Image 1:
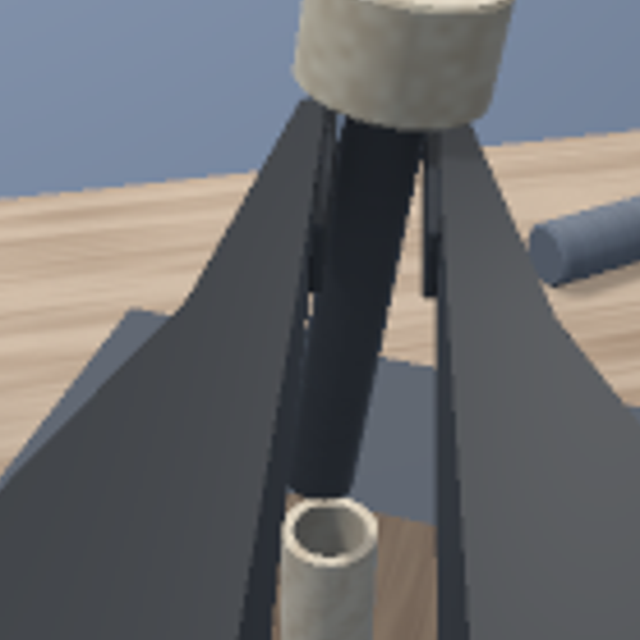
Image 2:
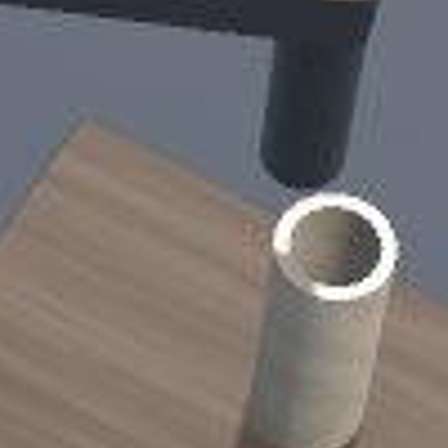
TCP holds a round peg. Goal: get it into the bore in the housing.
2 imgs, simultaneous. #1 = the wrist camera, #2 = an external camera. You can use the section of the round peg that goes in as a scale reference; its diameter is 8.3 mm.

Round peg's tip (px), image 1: [318, 476]
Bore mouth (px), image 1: [330, 529]
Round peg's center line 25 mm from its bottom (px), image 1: [352, 298]
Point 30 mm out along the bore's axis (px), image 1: [337, 332]
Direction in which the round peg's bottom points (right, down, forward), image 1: [-0.16, 0.86, 0.48]
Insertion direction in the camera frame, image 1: [-0.05, 0.86, 0.50]
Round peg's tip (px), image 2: [302, 150]
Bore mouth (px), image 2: [335, 246]
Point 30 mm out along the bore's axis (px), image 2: [365, 79]
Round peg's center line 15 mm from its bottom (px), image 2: [314, 81]
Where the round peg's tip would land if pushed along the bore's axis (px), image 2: [291, 220]
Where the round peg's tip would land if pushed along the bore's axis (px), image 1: [316, 558]

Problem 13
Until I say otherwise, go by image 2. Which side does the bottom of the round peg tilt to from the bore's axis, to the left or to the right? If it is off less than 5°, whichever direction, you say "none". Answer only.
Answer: none

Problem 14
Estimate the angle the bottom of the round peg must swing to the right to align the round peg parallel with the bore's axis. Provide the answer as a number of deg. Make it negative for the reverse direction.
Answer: 0.0

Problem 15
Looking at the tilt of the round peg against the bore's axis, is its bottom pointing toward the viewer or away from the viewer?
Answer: Away

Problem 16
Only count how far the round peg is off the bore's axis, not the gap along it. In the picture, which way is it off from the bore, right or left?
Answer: left

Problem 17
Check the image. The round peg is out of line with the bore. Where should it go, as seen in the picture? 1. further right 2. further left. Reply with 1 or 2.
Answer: 1

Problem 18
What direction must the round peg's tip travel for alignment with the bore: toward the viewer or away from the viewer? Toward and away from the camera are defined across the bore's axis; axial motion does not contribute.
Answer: Toward

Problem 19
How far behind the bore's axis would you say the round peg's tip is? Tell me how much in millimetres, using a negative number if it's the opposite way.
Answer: 2

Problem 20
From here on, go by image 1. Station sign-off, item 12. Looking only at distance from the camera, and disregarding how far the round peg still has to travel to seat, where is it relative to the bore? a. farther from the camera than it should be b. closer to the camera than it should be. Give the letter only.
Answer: b

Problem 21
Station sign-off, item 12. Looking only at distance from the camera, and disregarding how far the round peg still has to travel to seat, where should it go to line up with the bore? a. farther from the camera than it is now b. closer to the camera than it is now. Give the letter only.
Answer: a
